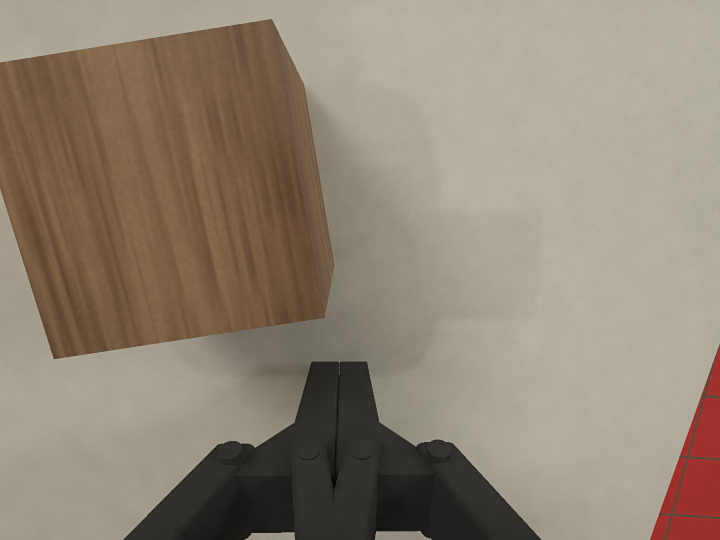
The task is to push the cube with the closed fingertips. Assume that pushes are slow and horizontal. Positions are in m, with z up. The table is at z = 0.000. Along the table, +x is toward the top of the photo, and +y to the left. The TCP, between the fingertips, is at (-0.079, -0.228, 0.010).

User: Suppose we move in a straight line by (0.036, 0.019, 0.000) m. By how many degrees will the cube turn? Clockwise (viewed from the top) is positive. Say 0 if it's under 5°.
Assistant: 0

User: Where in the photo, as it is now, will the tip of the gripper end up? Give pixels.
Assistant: (262, 255)

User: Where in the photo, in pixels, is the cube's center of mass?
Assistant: (202, 195)

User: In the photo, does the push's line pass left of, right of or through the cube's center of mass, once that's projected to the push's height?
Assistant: Through it

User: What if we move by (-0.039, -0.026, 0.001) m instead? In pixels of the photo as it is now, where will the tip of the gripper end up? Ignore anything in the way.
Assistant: (432, 512)

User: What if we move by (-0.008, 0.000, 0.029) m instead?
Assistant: (336, 487)
